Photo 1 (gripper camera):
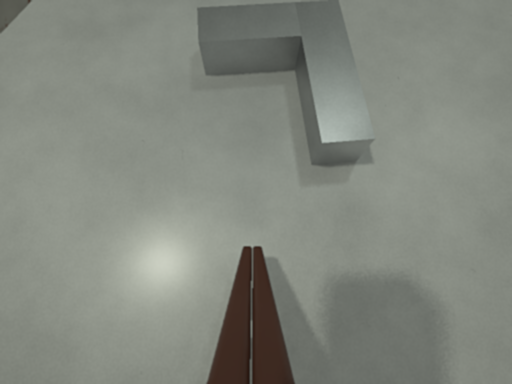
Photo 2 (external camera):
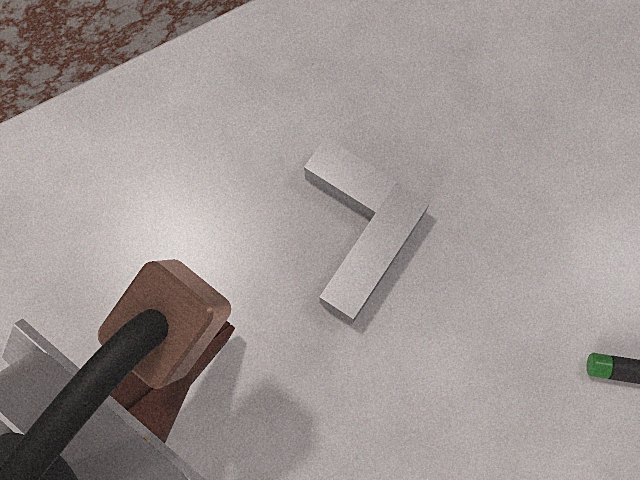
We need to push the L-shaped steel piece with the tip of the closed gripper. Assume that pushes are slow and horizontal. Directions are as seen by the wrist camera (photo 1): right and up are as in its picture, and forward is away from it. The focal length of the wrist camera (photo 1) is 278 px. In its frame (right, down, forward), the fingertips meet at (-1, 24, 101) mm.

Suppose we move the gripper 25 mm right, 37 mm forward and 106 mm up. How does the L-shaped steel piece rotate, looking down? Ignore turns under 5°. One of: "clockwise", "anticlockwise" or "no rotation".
no rotation

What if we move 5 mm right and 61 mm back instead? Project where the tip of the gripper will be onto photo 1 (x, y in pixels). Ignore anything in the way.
(282, 357)

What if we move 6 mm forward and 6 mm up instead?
(252, 238)
